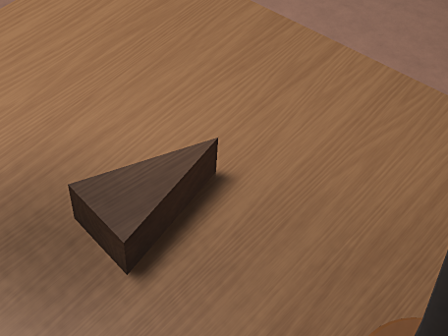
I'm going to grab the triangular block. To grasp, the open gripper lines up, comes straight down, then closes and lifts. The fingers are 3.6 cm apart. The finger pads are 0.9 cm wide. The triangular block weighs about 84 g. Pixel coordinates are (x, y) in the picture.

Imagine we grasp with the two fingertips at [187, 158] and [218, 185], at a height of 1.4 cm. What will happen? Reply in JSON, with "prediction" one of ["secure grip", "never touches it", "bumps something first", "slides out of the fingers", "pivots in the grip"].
{"prediction": "secure grip"}
